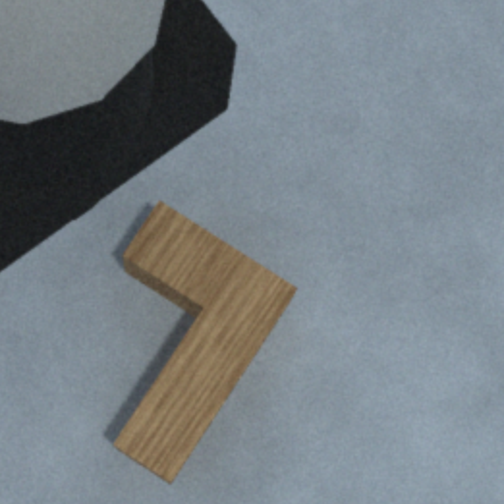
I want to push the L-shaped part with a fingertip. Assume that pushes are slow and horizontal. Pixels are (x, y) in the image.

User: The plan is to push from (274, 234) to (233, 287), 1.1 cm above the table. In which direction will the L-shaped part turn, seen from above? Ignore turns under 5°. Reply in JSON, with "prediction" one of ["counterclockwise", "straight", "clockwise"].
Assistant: {"prediction": "straight"}
